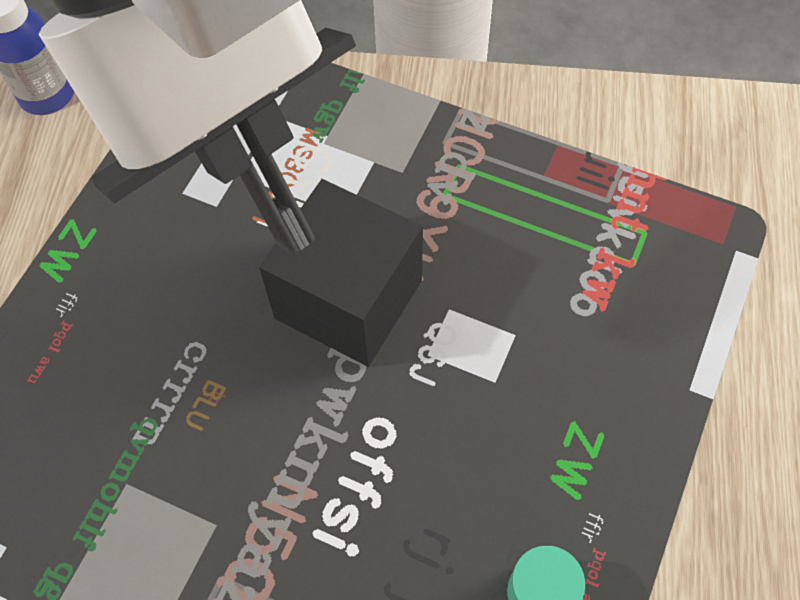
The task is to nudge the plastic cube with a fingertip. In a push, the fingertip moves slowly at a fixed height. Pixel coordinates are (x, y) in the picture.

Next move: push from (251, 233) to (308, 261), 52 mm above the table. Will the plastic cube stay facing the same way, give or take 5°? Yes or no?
No
